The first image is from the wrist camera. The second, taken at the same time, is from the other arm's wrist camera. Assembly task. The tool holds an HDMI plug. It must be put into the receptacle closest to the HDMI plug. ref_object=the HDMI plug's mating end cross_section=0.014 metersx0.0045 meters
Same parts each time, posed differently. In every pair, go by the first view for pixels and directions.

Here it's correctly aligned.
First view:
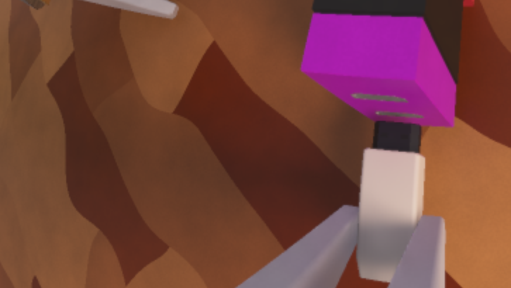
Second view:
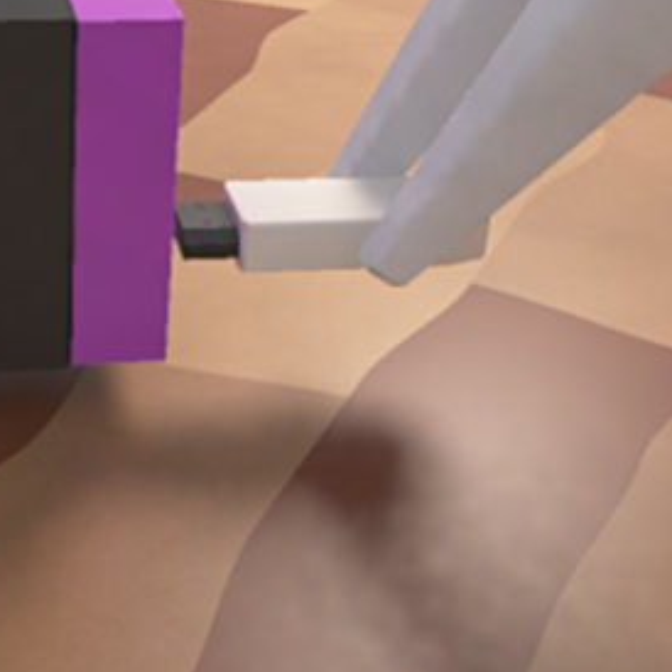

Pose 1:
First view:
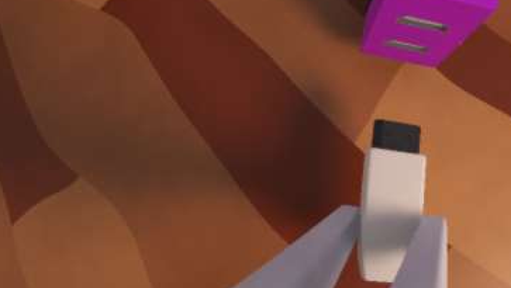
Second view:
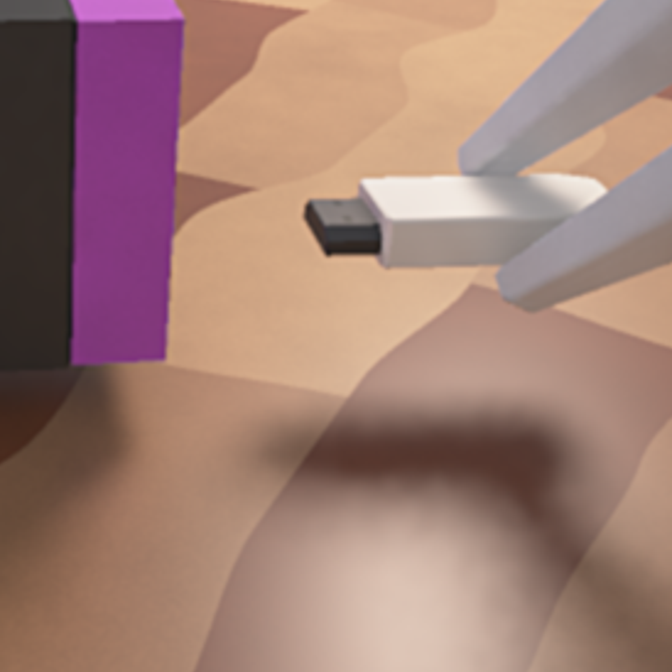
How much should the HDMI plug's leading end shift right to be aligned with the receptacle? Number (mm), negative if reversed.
0.0
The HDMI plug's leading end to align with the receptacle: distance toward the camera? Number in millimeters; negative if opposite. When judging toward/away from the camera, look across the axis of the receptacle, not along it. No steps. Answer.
0.1
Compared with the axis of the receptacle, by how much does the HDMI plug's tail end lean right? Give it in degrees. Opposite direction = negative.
0
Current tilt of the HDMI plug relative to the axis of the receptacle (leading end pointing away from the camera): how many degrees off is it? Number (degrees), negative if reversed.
0

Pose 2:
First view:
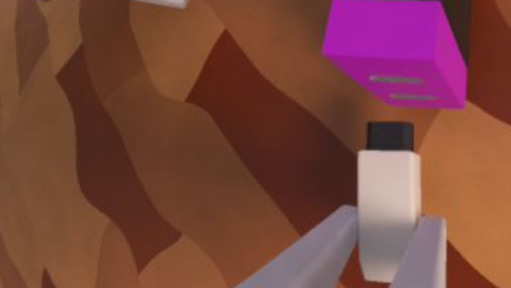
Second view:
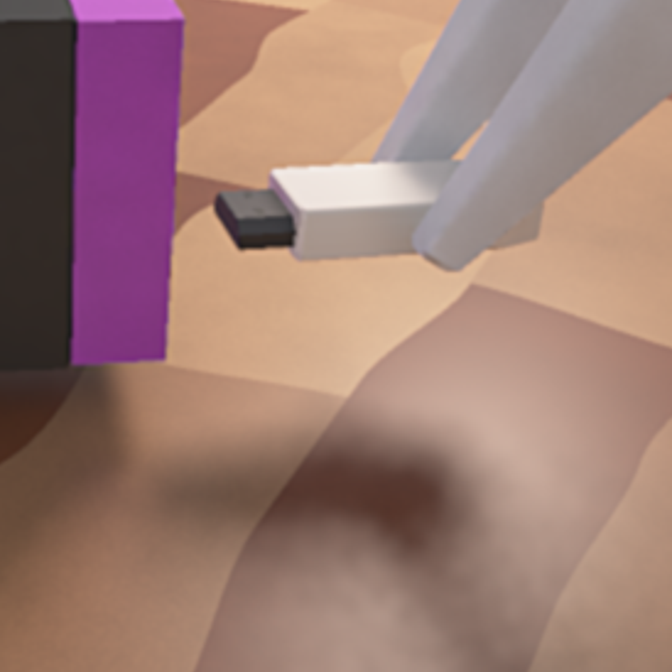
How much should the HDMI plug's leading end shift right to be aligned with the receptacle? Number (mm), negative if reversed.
6.2
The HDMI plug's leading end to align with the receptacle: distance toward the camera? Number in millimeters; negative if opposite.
-2.4
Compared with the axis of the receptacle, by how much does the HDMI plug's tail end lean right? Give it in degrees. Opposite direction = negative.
4

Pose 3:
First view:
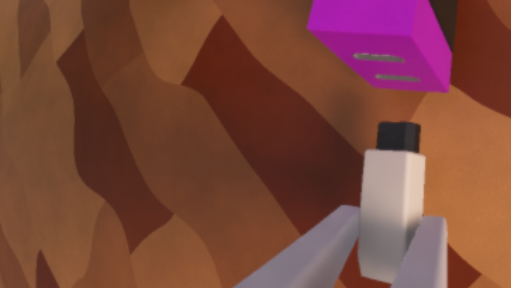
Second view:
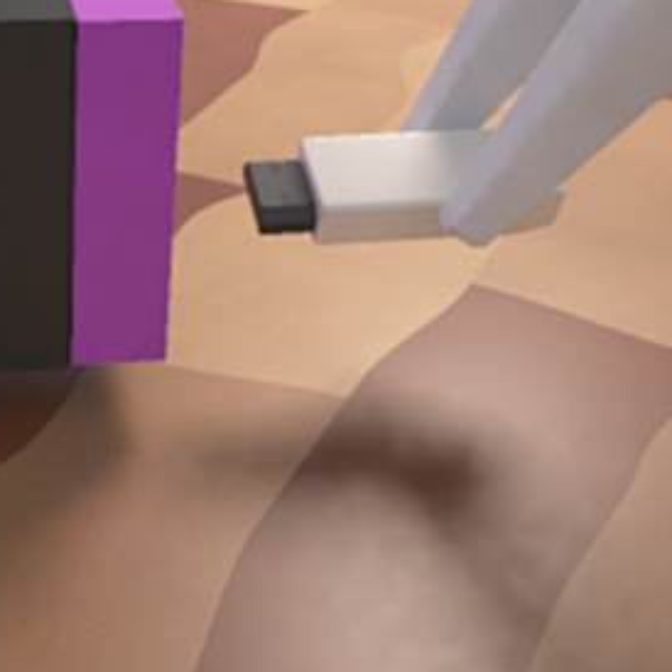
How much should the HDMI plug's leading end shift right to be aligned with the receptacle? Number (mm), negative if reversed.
-1.9
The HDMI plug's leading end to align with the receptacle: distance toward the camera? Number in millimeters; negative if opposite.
-4.8
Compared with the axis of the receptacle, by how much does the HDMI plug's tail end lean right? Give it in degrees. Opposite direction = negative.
0
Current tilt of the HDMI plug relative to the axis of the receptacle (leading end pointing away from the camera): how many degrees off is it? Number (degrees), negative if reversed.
1

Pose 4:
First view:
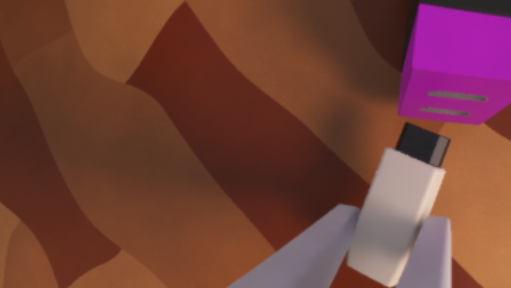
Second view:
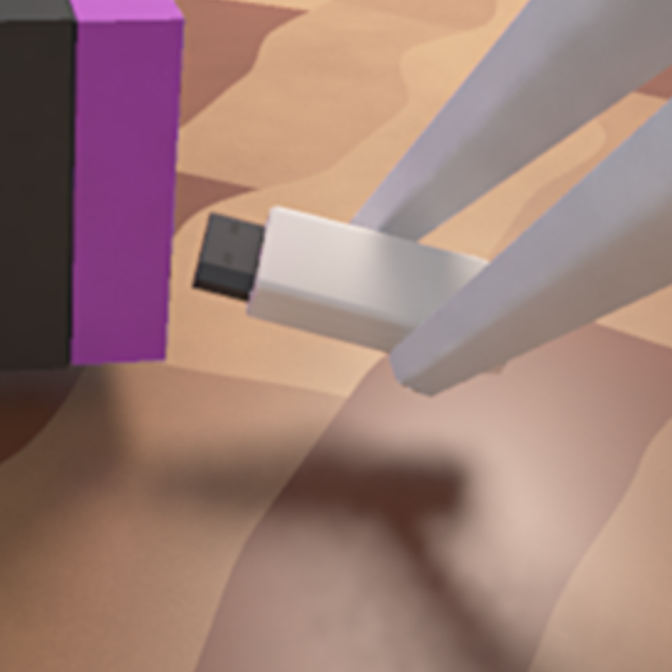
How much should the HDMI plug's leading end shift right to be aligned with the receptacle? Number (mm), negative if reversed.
5.0
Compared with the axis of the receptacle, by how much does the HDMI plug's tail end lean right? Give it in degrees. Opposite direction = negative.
-17
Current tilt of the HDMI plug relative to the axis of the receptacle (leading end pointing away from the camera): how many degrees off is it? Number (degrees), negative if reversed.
-9
